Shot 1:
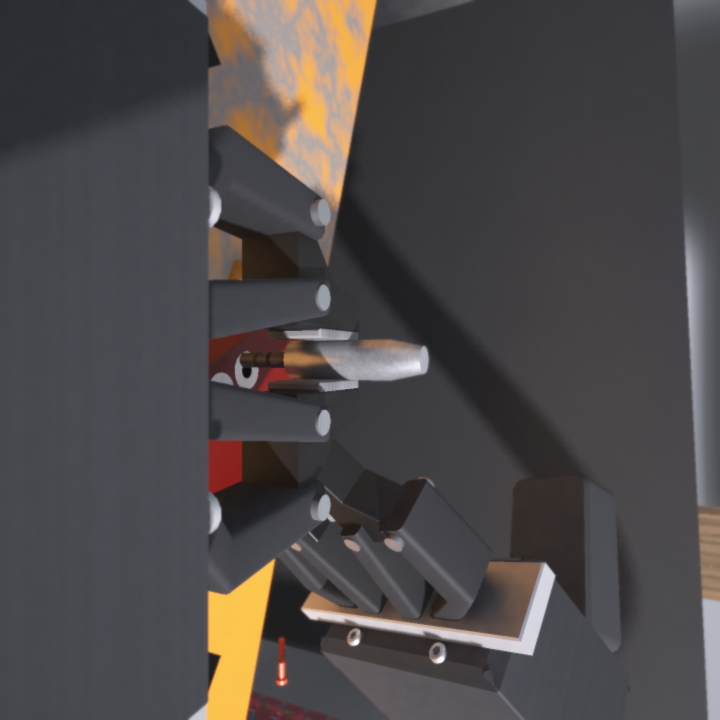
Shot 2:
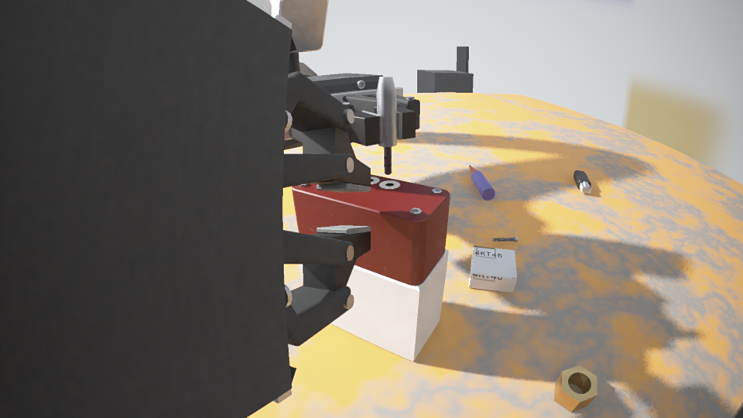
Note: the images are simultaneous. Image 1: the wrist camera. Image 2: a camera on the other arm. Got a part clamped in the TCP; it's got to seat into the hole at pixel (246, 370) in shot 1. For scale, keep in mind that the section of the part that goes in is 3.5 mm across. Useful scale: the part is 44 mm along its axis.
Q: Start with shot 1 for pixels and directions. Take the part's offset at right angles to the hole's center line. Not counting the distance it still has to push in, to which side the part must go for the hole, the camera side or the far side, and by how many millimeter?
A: To the far side, 5.4 mm.
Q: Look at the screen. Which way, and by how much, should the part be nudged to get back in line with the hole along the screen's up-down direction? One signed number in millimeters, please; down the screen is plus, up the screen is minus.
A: +2.5 mm
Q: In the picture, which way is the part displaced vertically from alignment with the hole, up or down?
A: Up
